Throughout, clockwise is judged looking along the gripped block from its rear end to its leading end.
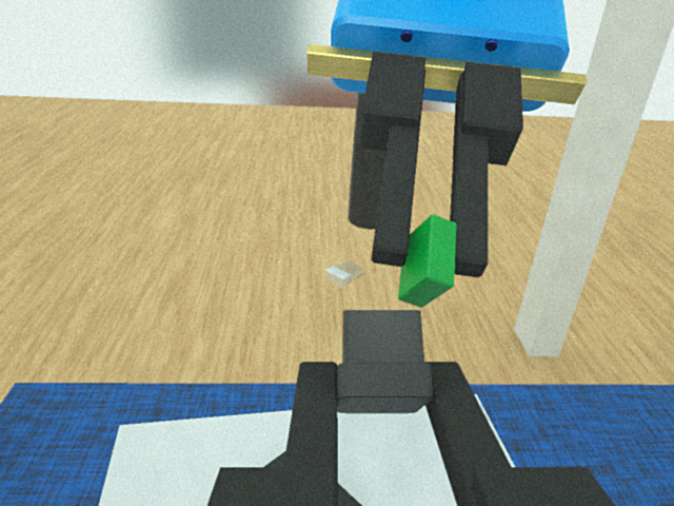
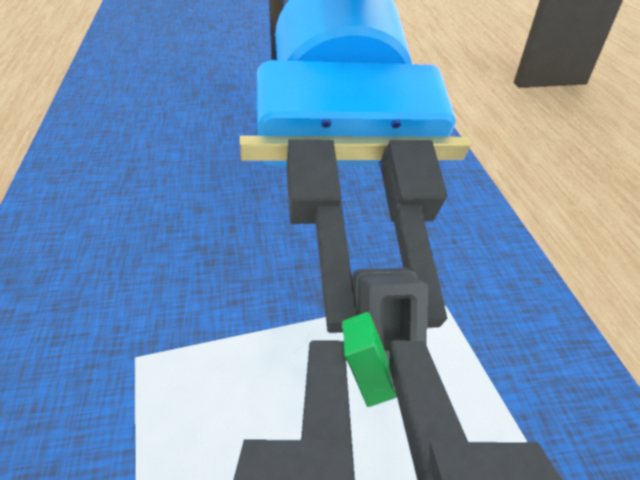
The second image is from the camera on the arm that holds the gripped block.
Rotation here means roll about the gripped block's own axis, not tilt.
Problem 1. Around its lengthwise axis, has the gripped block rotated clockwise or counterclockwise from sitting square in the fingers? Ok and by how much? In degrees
22° counterclockwise
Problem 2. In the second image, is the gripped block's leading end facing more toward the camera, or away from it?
Away
